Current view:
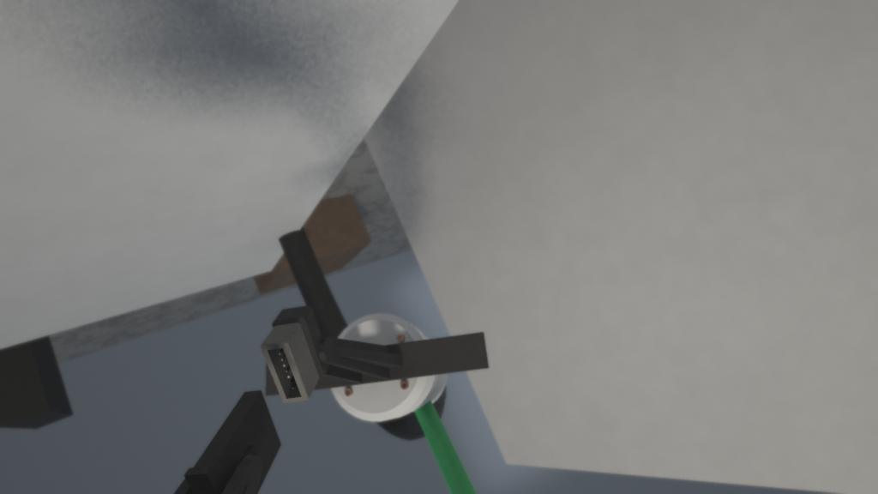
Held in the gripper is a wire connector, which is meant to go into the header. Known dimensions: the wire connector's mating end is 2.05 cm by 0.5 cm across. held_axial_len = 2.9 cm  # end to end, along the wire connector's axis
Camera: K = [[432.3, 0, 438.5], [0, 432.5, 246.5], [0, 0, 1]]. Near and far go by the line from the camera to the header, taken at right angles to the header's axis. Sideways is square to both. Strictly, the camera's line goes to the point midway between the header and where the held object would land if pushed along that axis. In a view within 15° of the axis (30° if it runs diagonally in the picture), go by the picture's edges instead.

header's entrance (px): [284, 374]
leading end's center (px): [264, 418]
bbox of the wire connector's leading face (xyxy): [245, 389, 281, 445]
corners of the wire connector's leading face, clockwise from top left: [245, 390], [261, 389], [281, 443], [266, 445]
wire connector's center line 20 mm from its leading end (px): [230, 476]
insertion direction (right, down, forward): [0.05, -0.37, 0.93]
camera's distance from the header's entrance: 16.9 cm
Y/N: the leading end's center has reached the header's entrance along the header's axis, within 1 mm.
no
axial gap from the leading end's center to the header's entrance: 25.8 mm
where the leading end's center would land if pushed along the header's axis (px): [295, 363]
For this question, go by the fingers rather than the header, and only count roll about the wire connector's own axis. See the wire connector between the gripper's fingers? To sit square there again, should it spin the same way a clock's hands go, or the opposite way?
It should spin the same way as a clock's hands, by 10°.
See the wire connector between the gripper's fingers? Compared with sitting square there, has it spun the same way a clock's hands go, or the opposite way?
It has spun the opposite way to a clock's hands, by 10°.
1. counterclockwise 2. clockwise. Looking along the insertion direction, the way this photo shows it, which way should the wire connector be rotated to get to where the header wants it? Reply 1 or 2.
1
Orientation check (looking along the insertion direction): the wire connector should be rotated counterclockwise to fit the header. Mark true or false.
True
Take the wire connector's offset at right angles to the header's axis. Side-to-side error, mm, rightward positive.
1.3 mm
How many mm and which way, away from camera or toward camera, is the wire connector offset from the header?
6.3 mm toward the camera.
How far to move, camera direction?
6.3 mm away from the camera.
